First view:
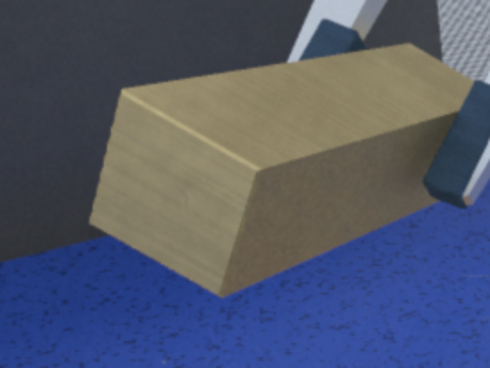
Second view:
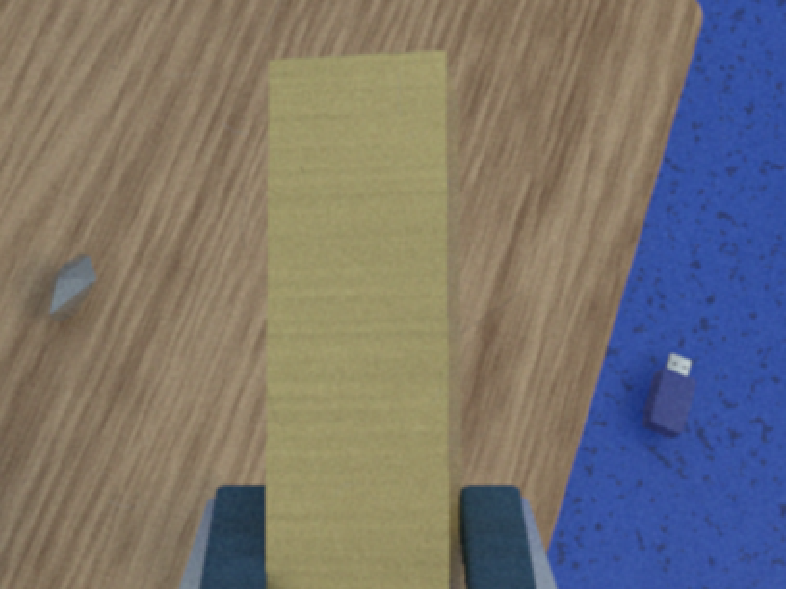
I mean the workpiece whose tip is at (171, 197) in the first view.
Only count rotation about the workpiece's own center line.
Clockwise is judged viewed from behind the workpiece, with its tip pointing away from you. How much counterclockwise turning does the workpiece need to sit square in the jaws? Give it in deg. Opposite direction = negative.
-9
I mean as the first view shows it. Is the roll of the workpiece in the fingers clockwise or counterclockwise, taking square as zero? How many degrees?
9° clockwise
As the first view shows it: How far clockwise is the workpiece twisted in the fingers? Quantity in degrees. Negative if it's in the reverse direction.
+9
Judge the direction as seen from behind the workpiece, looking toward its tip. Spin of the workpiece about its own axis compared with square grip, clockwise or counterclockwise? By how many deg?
9° counterclockwise
